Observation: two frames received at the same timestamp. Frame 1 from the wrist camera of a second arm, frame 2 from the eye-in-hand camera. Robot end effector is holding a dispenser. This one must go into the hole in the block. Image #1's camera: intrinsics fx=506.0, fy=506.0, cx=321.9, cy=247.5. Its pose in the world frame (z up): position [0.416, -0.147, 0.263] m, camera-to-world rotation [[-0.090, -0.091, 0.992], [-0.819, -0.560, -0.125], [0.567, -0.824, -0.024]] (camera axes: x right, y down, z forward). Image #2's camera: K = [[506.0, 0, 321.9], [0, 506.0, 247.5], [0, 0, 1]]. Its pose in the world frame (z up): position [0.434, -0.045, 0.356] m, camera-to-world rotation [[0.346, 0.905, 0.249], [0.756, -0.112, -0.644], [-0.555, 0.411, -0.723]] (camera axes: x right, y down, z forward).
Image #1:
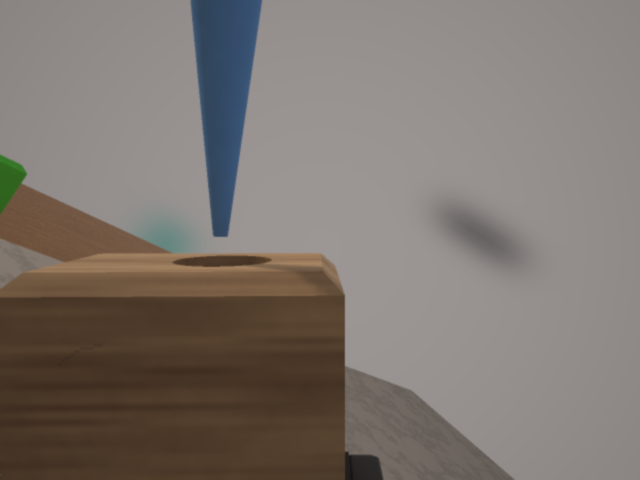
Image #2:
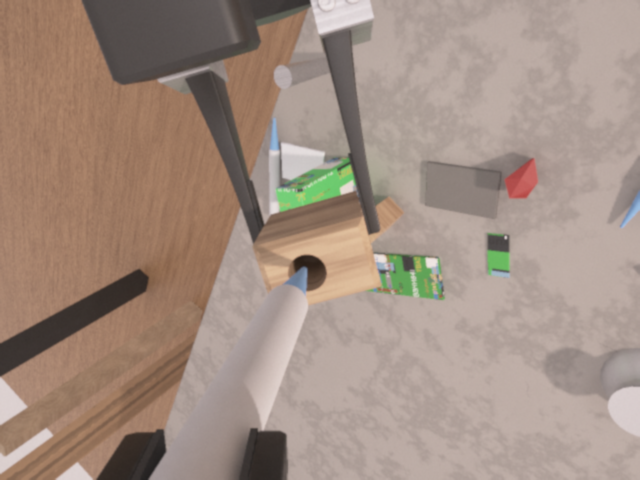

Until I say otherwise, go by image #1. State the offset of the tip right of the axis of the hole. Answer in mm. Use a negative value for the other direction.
0
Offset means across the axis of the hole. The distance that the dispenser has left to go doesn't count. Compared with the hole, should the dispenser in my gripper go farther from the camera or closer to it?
It should go farther from the camera.
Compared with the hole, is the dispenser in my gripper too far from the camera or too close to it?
It's too close to the camera.
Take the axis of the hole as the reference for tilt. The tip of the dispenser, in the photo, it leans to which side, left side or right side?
left
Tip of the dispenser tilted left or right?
Left
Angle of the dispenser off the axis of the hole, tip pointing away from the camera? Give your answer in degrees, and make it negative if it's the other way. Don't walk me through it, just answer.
4.4
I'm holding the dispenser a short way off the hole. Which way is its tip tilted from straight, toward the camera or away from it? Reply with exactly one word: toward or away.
away
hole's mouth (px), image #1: [223, 260]
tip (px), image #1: [220, 236]
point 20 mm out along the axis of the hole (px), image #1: [219, 87]
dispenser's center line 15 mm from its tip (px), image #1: [223, 99]
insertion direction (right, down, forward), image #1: [0.00, 1.00, 0.09]
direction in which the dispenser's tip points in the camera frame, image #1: [-0.06, 0.99, 0.16]
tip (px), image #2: [304, 269]
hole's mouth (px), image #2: [307, 273]
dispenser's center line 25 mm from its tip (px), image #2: [290, 297]
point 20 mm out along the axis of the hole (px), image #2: [303, 298]
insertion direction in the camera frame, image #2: [0.02, -0.27, 0.96]
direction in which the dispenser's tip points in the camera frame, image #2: [0.10, -0.22, 0.97]
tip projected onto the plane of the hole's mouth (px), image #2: [304, 266]
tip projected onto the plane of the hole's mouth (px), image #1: [220, 262]
